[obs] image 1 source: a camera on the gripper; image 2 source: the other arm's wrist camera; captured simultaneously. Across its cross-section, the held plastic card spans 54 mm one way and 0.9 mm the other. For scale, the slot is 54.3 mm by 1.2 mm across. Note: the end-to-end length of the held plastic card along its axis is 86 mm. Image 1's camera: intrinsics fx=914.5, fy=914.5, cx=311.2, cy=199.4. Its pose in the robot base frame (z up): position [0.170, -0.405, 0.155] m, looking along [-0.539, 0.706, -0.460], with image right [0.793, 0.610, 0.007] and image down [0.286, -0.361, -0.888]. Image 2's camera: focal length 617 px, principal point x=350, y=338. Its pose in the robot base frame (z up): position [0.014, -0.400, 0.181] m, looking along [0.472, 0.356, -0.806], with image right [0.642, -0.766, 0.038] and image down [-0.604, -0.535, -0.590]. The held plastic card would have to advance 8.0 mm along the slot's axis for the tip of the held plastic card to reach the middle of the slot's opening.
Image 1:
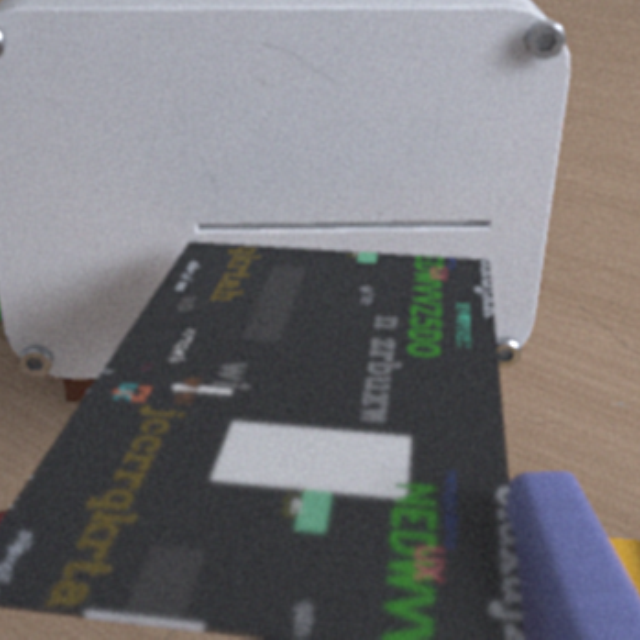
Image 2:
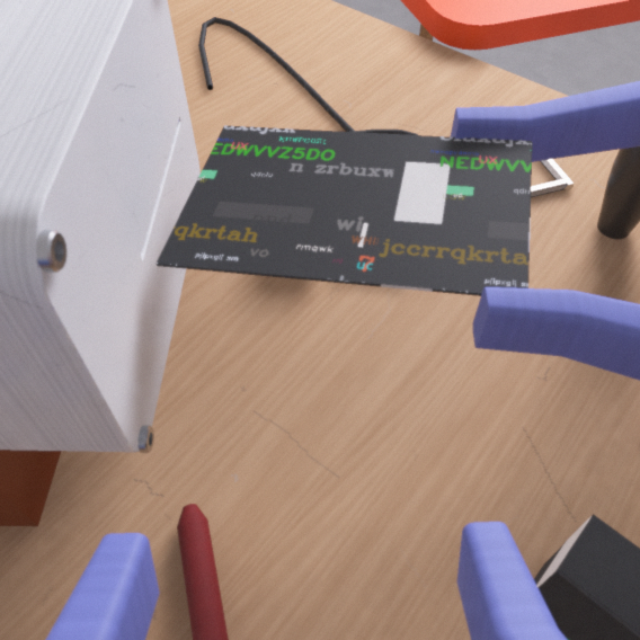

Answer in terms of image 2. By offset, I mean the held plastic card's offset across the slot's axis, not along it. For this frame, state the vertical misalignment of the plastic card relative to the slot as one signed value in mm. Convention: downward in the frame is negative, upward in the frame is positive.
-1.7 mm
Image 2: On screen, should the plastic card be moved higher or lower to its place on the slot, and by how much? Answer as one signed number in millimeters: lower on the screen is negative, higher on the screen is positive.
+1.7 mm
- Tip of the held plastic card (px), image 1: x=336, y=251
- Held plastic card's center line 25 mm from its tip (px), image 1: x=317, y=318
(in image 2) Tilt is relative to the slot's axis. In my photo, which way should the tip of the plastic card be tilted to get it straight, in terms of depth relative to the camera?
Toward the camera
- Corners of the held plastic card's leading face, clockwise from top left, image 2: x=222, y=128, x=222, y=131, x=158, y=261, x=157, y=259
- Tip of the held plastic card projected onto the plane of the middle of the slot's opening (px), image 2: x=162, y=188
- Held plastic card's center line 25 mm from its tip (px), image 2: x=284, y=195
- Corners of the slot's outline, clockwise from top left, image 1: x=203, y=225, x=483, y=222, x=482, y=228, x=203, y=231
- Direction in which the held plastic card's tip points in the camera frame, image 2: [-0.98, -0.11, 0.17]
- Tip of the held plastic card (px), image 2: x=193, y=189
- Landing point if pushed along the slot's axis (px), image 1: x=333, y=229
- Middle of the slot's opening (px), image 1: x=343, y=226
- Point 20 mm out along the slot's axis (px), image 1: x=352, y=285
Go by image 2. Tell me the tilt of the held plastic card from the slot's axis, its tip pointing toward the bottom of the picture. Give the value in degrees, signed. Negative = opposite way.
-2
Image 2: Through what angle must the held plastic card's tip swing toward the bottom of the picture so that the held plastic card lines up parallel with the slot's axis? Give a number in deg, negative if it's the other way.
2
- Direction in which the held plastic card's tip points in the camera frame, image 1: [0.14, -0.35, 0.92]
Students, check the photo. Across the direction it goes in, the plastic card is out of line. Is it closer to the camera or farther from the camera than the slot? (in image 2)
Closer
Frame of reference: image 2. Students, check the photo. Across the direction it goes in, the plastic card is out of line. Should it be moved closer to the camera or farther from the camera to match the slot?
Farther
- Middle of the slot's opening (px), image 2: x=163, y=181
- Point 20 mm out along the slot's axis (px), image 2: x=239, y=184
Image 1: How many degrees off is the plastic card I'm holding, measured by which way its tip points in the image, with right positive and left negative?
9°
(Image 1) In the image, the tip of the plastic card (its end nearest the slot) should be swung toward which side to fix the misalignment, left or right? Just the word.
left
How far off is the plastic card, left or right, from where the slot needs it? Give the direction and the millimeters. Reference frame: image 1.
2.0 mm left
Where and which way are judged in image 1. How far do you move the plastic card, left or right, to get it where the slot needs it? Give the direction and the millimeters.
2.0 mm right
